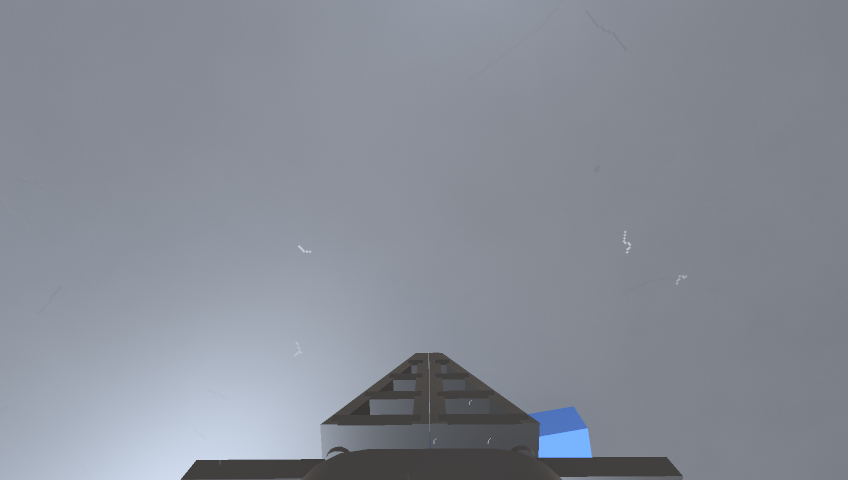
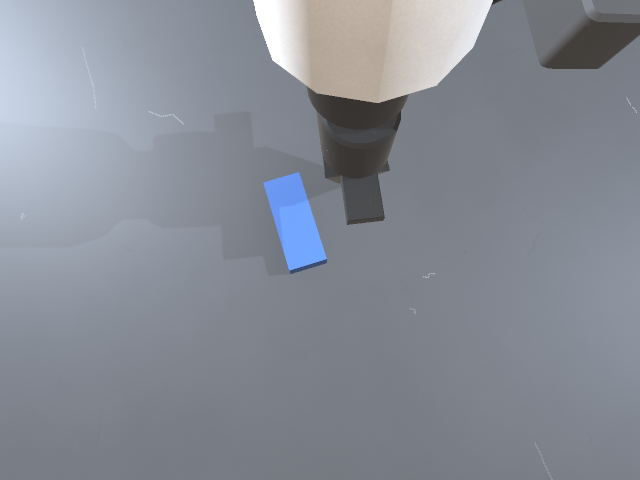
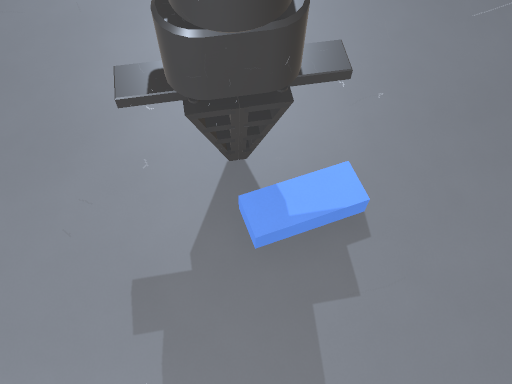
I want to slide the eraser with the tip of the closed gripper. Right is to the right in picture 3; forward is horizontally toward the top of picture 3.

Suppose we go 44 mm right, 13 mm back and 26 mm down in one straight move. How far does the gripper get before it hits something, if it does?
About 13 mm
